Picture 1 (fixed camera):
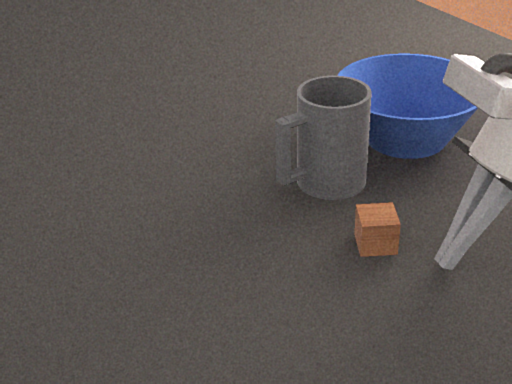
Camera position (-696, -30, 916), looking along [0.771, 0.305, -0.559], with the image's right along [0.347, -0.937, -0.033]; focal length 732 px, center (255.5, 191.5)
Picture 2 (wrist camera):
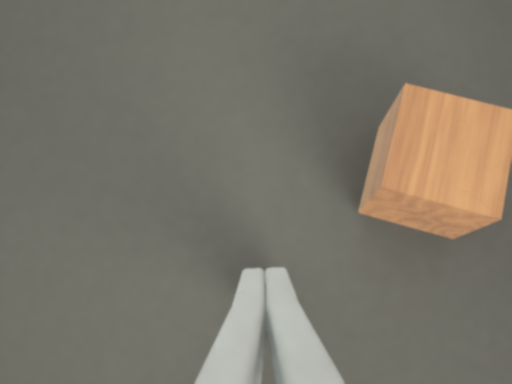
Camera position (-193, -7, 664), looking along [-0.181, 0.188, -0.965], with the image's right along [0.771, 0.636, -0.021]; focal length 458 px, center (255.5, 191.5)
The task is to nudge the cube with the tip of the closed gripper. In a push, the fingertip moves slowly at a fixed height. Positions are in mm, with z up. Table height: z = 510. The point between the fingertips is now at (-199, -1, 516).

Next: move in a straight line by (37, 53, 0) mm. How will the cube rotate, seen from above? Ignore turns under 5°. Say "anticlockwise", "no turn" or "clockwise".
anticlockwise

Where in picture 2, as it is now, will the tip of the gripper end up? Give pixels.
(456, 232)

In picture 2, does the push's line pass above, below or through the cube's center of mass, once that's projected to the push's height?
Below it
